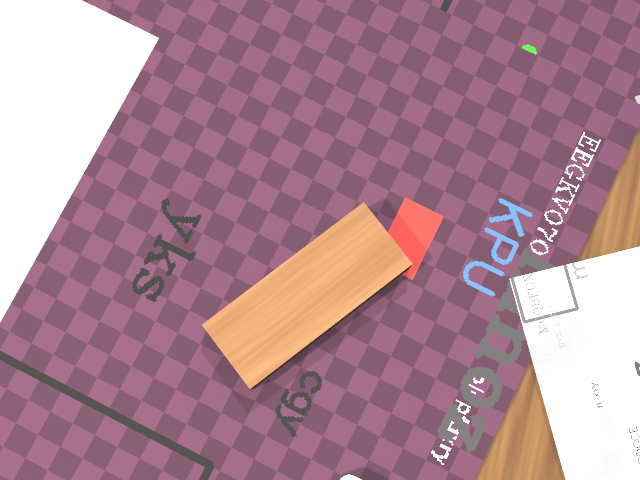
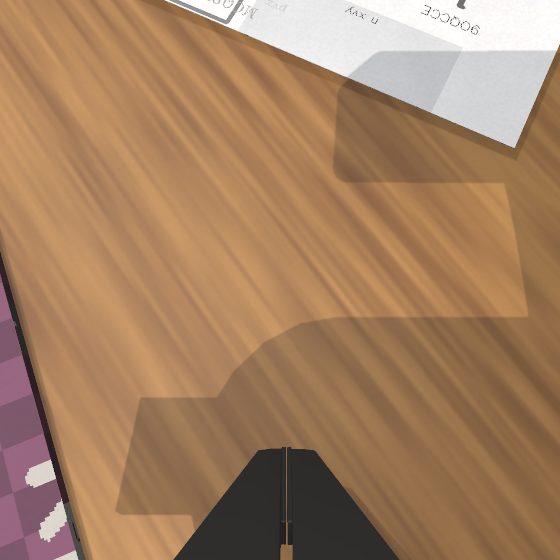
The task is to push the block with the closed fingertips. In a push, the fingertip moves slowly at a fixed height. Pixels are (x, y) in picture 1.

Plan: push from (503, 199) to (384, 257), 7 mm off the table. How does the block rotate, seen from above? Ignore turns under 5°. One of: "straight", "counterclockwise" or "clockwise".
straight
